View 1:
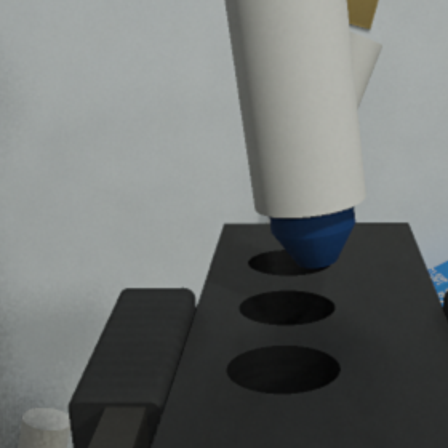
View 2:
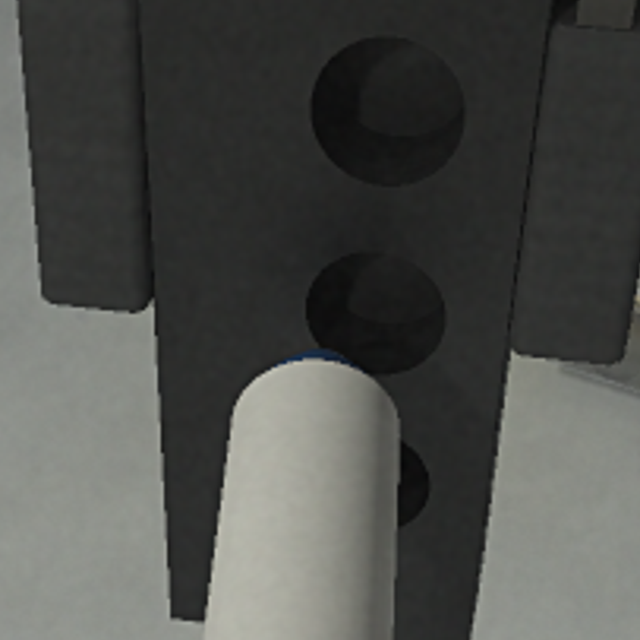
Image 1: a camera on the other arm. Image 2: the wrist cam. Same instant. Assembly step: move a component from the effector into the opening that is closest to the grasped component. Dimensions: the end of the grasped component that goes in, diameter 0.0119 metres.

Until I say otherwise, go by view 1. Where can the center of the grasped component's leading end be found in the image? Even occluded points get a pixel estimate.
(317, 261)
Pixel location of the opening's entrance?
(287, 307)
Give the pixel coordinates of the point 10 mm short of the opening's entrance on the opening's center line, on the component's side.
(286, 238)
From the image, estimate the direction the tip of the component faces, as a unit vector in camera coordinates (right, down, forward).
[0.13, 0.93, 0.34]
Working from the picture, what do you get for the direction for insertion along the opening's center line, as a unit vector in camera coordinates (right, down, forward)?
[0.01, 0.94, 0.34]
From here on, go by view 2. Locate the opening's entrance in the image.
(375, 315)
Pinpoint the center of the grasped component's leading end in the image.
(320, 373)
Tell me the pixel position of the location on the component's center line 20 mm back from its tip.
(308, 511)
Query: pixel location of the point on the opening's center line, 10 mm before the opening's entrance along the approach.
(359, 377)
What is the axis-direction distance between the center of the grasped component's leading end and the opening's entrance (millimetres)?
5.7
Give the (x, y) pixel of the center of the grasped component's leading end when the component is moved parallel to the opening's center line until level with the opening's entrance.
(330, 338)
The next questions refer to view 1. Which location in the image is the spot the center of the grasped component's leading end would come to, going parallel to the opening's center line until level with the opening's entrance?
(317, 299)
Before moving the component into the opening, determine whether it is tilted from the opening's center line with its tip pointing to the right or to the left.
Right
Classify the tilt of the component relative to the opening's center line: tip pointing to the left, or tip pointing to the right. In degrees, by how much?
7° right
